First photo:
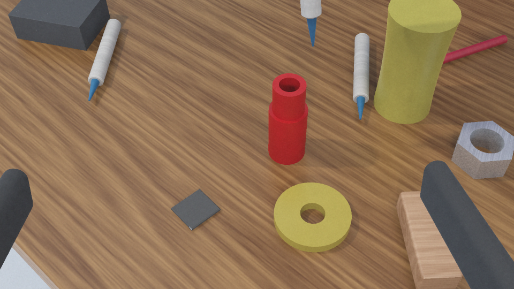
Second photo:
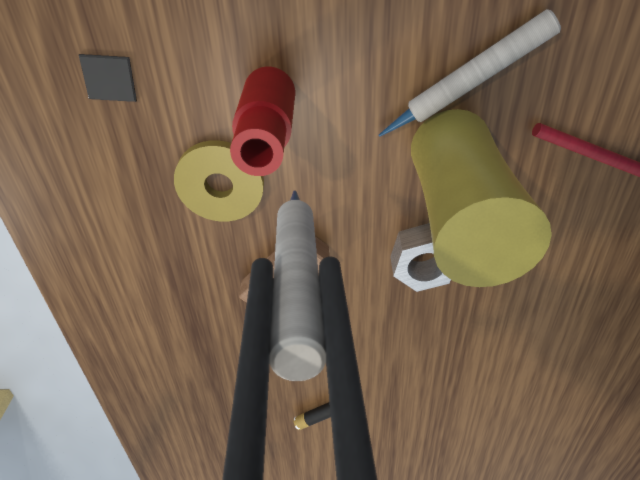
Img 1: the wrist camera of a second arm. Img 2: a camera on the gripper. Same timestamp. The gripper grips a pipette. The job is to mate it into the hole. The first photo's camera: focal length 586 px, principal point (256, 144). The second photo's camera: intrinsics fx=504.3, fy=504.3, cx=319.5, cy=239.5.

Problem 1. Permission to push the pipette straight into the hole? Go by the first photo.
Not yet. Swing the pipette's rear end 6° right and 9° towards the camera, pivoting on its leading end. Move the pipette 11.8 mm left and 9.4 mm towards the camera. Then push it straight in.
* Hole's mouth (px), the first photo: (289, 84)
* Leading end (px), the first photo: (313, 45)
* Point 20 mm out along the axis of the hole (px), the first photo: (290, 57)
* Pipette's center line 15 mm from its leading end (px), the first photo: (311, 21)
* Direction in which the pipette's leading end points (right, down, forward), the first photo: [0.11, 0.78, 0.62]
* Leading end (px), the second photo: (294, 191)
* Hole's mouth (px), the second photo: (256, 153)
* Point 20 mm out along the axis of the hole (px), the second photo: (250, 182)
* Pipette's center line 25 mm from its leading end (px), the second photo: (295, 223)
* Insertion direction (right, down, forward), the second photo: [0.00, -0.62, 0.78]
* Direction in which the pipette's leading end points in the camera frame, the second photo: [-0.05, -0.46, 0.89]
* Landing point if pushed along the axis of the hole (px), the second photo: (297, 160)
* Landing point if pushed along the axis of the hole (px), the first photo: (310, 74)
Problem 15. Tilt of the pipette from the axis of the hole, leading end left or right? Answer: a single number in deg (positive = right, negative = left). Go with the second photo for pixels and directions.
-1
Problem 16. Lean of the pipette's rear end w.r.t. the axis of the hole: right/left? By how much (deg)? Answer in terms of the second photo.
1° right
